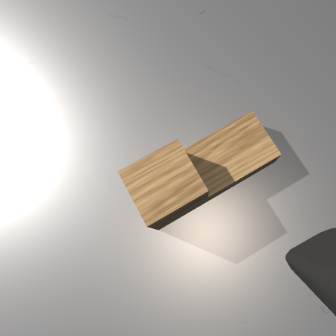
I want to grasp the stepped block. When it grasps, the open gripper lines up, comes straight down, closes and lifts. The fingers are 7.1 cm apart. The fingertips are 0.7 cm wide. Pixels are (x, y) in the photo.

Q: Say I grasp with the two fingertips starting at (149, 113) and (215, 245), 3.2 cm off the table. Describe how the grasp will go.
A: It's held firmly, and lifts cleanly.
